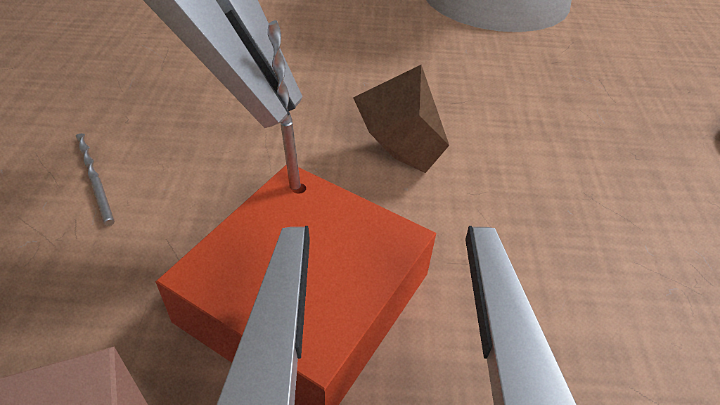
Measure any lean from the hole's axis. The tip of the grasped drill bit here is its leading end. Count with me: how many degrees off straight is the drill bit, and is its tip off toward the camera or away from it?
7 degrees, toward the camera.
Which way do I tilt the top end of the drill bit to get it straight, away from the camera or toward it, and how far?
Toward the camera, 7 degrees
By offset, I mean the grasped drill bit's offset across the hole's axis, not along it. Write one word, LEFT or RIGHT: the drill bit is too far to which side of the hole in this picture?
LEFT
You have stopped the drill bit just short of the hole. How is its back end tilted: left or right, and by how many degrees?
Left, 3°
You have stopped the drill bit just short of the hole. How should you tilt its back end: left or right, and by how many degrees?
Right, 3°
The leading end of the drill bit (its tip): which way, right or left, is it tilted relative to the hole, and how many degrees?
Right, 3°
